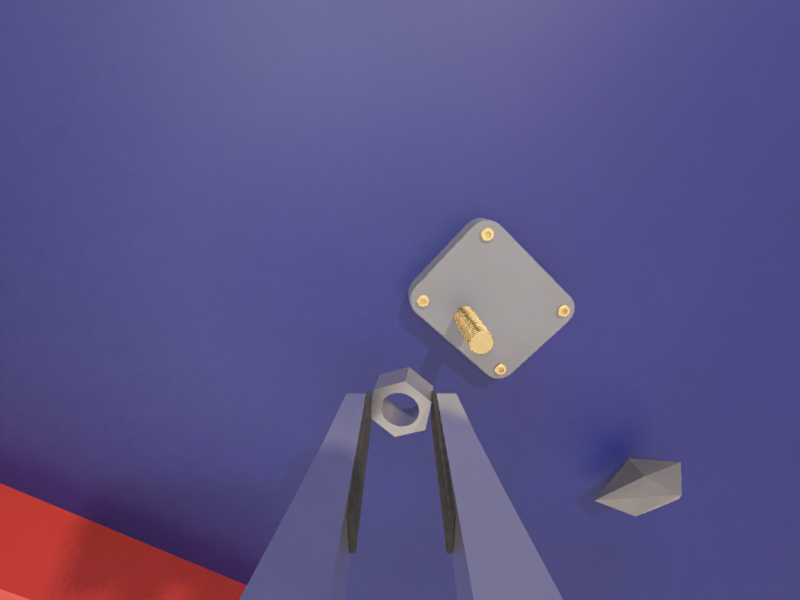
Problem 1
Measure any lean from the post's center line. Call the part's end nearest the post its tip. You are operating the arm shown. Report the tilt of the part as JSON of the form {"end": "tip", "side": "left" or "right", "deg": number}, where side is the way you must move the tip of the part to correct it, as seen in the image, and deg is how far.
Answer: {"end": "tip", "side": "left", "deg": 10}
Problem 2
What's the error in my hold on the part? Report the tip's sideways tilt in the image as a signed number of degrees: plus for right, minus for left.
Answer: 10°
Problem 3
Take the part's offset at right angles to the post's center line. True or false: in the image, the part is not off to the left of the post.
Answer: False
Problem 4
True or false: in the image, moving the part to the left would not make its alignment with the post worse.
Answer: False
